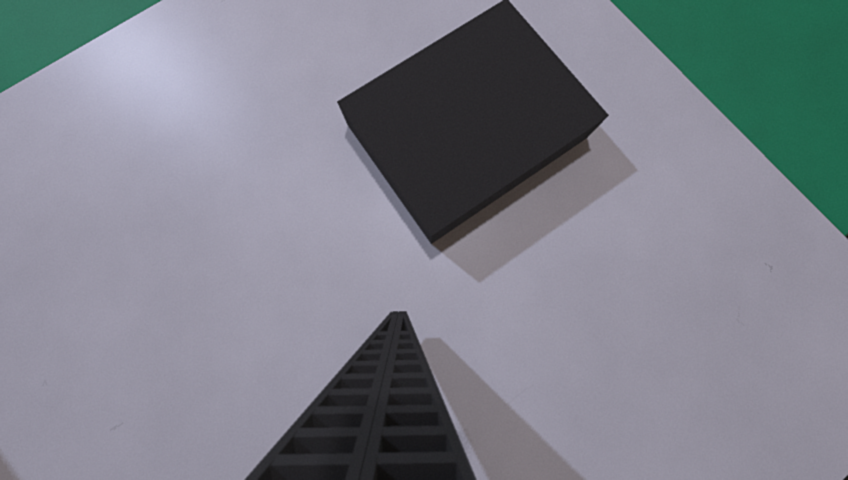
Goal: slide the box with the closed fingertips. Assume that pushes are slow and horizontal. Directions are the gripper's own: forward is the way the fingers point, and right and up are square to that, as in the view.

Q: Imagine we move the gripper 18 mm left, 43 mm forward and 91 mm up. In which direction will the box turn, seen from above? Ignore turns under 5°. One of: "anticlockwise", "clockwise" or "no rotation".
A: clockwise

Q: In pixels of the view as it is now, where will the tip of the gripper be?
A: [358, 97]

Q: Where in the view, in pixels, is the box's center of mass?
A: [469, 120]

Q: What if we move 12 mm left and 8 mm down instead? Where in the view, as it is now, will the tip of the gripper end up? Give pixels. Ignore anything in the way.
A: [371, 336]

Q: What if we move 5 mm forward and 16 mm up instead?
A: [398, 276]
